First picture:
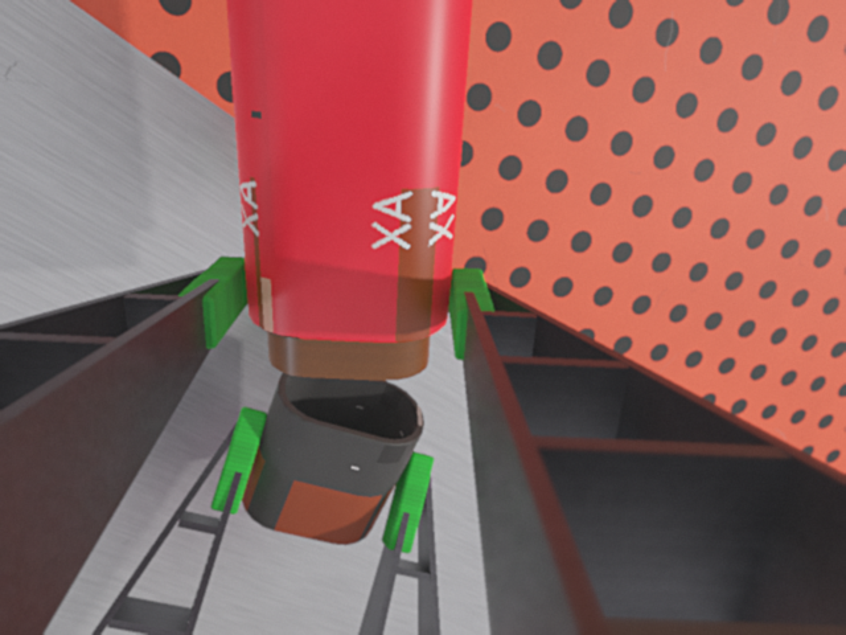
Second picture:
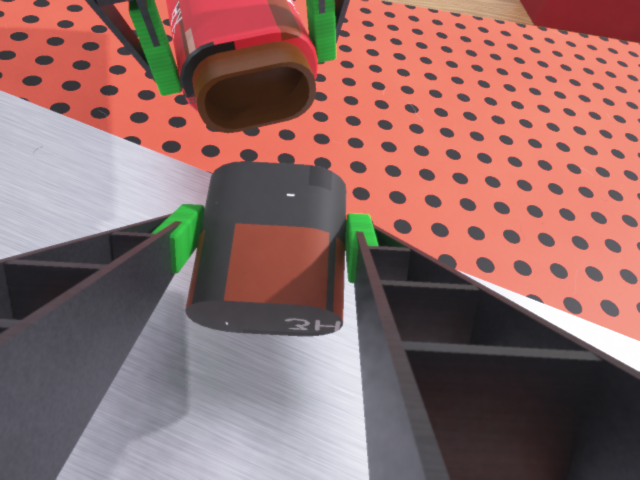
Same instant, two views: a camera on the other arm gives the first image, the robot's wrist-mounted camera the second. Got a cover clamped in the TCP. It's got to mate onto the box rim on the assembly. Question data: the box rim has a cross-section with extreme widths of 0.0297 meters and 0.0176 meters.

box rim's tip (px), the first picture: (350, 354)
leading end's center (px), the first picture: (353, 400)
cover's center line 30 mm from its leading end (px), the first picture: (314, 491)
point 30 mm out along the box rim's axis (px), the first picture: (349, 481)
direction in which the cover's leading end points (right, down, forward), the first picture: [0.37, -0.79, -0.48]
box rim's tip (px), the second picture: (258, 99)
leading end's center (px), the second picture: (279, 188)
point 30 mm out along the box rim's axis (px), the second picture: (286, 187)
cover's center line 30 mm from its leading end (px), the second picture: (267, 302)
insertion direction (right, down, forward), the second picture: [-0.27, -0.79, 0.55]
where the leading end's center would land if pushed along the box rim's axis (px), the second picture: (264, 138)
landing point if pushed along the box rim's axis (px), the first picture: (354, 325)

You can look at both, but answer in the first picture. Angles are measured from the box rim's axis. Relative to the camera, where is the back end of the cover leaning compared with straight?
Away from the camera

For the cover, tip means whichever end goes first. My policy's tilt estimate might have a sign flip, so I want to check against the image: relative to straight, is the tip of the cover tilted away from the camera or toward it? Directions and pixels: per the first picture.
The tip is tilted toward the camera.

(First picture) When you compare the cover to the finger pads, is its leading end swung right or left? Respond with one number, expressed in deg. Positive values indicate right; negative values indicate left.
0

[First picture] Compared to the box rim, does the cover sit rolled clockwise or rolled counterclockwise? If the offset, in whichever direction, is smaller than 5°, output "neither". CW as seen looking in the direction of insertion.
neither

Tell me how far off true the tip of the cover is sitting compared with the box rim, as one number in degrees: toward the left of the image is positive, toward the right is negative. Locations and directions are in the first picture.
-18°

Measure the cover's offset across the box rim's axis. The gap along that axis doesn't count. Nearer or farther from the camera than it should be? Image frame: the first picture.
farther

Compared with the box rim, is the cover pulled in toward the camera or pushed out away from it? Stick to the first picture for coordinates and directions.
Pushed out

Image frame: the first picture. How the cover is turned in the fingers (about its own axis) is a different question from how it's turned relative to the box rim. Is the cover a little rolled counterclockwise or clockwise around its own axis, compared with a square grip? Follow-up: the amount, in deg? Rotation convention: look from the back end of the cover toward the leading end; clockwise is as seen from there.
0°

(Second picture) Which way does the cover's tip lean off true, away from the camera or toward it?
Toward

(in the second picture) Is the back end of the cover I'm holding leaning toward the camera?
No.
